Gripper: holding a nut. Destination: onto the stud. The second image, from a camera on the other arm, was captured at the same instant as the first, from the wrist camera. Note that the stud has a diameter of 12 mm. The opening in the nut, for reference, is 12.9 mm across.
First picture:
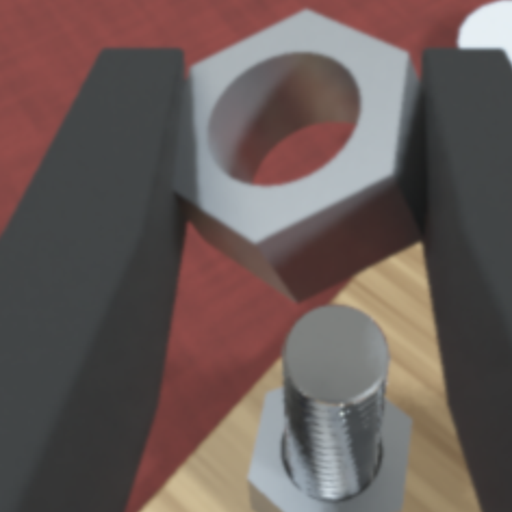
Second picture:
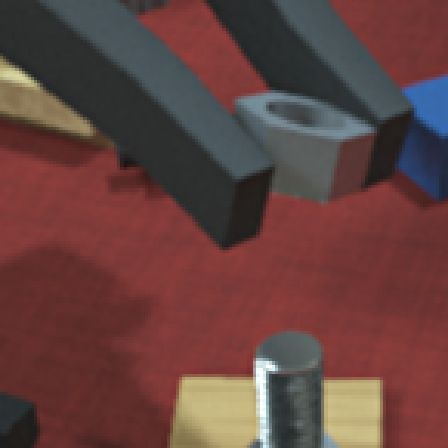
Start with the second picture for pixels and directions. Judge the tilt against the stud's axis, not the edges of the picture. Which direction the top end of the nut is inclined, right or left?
It is inclined to the right.

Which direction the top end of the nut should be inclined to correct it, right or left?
It should be inclined to the left.

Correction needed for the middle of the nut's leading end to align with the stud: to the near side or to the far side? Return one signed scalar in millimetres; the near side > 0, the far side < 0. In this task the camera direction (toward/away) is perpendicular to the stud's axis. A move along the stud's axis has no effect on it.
+2.0

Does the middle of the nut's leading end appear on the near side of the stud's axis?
No

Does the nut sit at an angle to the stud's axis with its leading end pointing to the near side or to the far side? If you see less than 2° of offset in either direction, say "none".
Near side
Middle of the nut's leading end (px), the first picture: [321, 183]
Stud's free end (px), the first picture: [336, 351]
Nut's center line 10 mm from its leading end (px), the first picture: [283, 117]
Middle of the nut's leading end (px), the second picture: [292, 177]
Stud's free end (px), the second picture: [289, 350]
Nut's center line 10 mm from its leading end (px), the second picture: [305, 116]
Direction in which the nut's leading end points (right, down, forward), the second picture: [-0.20, 0.86, 0.47]
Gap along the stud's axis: 32.6 mm
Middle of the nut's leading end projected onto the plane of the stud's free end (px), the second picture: [295, 342]
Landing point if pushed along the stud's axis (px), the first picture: [317, 359]

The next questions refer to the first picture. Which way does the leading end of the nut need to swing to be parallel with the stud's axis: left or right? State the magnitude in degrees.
18.0° left
